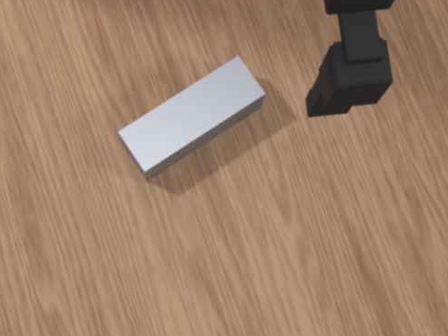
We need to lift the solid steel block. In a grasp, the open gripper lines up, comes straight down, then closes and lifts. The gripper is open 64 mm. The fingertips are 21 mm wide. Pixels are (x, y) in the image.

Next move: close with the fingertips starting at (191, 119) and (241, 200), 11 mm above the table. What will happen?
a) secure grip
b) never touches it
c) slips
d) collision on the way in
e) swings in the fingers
d
